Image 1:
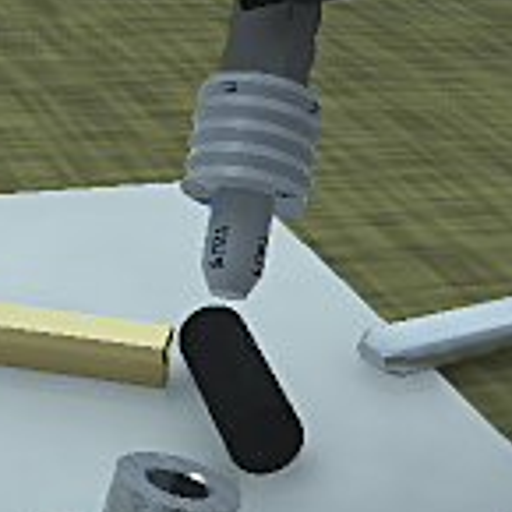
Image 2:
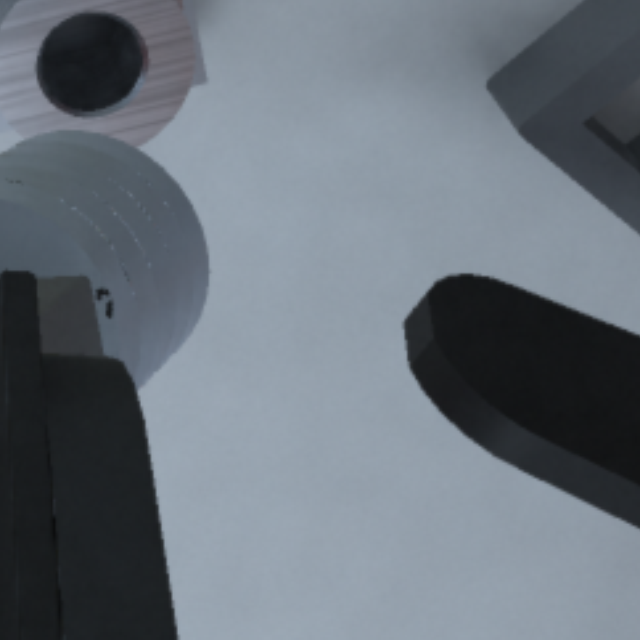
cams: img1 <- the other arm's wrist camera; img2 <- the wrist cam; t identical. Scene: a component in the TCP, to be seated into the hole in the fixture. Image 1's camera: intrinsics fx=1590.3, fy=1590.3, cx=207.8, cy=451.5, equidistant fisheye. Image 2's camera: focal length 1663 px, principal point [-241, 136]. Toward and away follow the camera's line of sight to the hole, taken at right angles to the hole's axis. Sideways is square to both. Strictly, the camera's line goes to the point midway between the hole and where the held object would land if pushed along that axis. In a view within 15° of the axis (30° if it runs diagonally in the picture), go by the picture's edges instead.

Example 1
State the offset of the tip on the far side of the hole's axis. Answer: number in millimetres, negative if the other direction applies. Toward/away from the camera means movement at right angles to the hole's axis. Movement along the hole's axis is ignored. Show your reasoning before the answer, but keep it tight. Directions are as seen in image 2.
Image 2: tip at [148, 204], hole at [92, 65]
Image 1: tip at [227, 295], hole at [179, 482]
Let g be the gap along the axis, d the offset away from image 2's camera, and s the offset to the right in image 2
s ≈ -0.7 mm
In image 2 it looks 12.0 mm out along the axis: 0.35 g + 0.94 d + 0.01 s = 12.0
In image 1 it looks 27.7 mm out along the axis: 0.92 g - 0.31 d - 0.23 s = 27.7
Solving: g = 30.4 mm, d = 1.4 mm
=> 1.4
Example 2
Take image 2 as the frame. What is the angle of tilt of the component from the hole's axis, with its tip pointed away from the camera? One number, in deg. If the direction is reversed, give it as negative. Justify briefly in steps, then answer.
Tip at [148, 204]
20 mm back along its center line: [55, 276]
If it were straight, that would be at [200, 319]
The difference has a component of 78.1 px toward the camera
At about 12.86 px/mm, that's 78.1 / 12.86 = 6.1 mm
Its rear end leans asin(6.1 / 20) = 18° that way, so its tip points away from the camera
=> 18
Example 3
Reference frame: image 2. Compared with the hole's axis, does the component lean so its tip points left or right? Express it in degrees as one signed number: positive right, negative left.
23
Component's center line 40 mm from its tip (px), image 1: [270, 41]
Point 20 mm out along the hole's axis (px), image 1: [216, 361]
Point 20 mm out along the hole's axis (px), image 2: [127, 139]
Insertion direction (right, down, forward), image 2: [0.04, -0.36, 0.93]
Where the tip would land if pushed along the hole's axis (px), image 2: [92, 81]
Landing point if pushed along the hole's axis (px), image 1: [169, 481]
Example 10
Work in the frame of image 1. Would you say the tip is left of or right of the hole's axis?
Left
